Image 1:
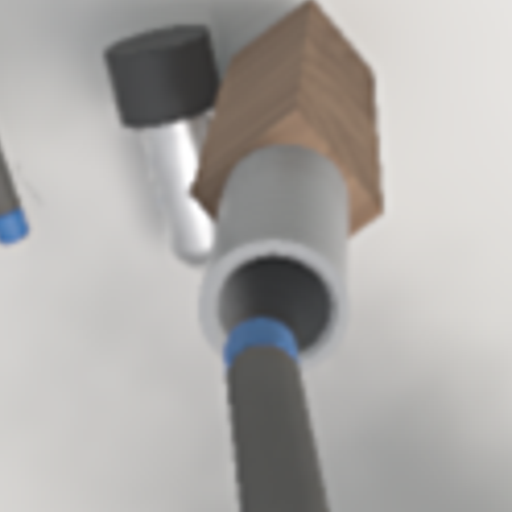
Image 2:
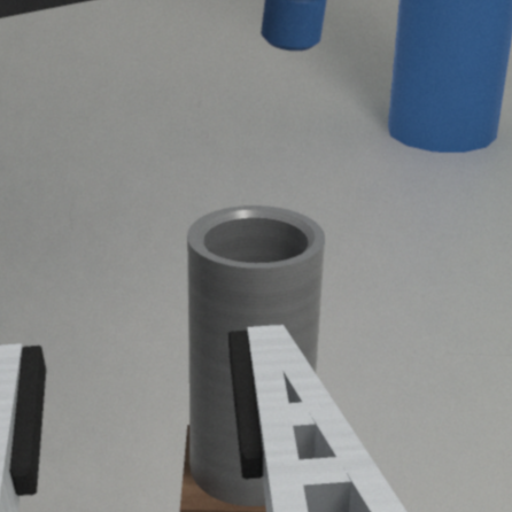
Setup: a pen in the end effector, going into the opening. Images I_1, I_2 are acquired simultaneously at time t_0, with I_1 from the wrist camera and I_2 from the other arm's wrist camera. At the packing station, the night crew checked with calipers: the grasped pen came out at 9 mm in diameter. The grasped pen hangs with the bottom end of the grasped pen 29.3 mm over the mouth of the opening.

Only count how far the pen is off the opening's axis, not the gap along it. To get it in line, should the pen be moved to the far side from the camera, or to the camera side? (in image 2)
To the camera side, 6 mm.
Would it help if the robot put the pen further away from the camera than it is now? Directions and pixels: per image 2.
No
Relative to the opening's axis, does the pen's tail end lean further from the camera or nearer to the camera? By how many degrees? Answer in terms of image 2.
4° nearer
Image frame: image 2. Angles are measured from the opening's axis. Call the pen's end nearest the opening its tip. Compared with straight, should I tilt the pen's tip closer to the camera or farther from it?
Closer to the camera.
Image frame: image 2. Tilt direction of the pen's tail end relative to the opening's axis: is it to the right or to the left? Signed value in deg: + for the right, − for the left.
5
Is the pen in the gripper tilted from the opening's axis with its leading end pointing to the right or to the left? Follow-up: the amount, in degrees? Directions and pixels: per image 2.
5° left
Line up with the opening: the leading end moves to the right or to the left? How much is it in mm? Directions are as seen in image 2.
4 mm left
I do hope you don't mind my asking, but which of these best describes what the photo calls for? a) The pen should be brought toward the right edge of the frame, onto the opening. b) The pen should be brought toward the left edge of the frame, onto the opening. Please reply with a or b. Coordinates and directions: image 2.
b
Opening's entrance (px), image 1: (273, 310)
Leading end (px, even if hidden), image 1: (258, 348)
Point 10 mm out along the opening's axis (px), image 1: (270, 338)
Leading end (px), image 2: (289, 42)
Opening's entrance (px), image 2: (256, 235)
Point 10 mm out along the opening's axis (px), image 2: (257, 177)
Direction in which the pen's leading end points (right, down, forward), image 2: [-0.08, 0.80, 0.60]
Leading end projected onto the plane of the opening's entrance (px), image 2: (282, 218)
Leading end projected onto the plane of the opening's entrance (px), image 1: (269, 262)
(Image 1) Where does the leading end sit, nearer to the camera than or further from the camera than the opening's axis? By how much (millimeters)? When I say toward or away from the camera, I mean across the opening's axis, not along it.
7 mm nearer
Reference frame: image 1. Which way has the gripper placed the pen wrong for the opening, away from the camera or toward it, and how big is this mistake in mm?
Toward the camera, 7 mm.
